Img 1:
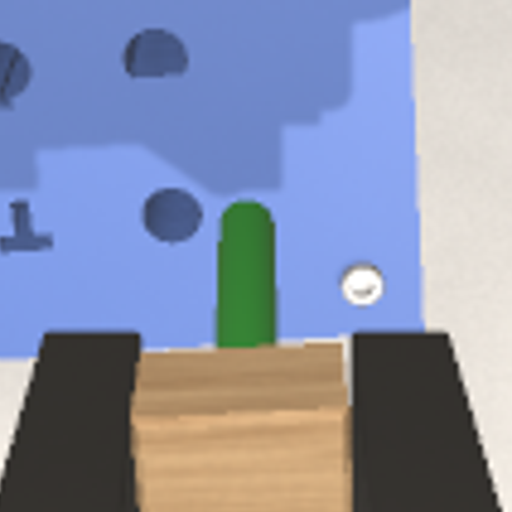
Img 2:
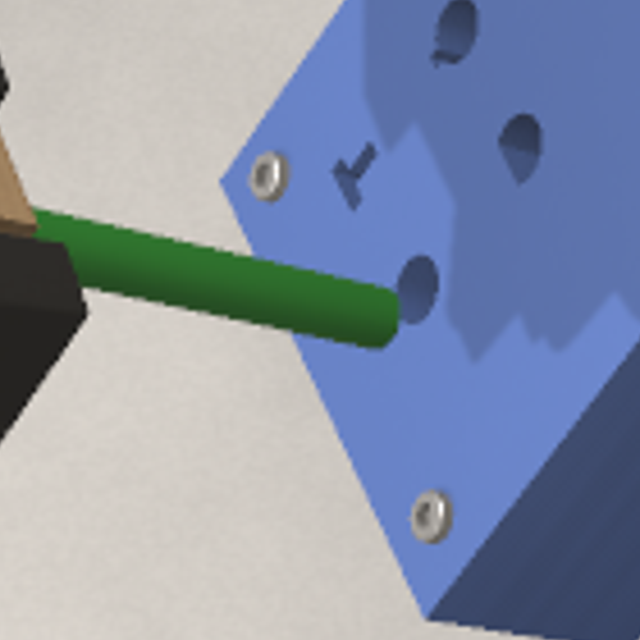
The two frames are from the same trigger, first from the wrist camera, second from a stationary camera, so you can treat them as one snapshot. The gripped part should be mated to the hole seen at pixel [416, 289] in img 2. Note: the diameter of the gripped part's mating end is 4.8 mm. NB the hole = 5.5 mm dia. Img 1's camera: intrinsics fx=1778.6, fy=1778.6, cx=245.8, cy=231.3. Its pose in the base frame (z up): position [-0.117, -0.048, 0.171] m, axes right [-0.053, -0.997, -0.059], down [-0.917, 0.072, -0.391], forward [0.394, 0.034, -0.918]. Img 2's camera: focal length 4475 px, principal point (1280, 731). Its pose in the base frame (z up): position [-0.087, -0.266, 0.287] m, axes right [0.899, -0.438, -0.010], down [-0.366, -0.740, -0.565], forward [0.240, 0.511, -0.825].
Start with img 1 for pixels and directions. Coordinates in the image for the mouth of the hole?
(172, 215)

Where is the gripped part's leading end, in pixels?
(246, 224)

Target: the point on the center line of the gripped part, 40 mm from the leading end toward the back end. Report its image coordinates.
(246, 471)

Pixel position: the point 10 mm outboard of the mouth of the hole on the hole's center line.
(167, 262)

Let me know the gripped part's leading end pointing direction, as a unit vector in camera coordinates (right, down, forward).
[0.00, -0.41, 0.91]

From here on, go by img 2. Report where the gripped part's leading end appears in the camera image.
(383, 319)

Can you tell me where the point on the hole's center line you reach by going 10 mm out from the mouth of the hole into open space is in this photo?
(308, 265)

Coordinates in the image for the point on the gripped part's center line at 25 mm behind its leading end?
(94, 255)

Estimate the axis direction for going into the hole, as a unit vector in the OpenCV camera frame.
[0.67, 0.11, 0.74]

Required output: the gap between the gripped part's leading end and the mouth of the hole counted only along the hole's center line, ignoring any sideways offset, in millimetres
7.1 mm

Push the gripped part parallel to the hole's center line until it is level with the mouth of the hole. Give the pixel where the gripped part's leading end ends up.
(459, 336)

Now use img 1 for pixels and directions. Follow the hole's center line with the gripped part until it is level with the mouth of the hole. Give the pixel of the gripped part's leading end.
(246, 192)

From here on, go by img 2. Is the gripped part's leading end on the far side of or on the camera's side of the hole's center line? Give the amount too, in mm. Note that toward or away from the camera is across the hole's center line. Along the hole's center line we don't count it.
camera's side, 6.6 mm

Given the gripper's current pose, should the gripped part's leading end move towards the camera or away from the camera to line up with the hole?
away

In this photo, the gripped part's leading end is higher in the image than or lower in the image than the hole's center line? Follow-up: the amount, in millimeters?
lower, 2.7 mm

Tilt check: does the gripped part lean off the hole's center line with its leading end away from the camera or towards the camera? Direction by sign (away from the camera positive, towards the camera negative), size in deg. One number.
0
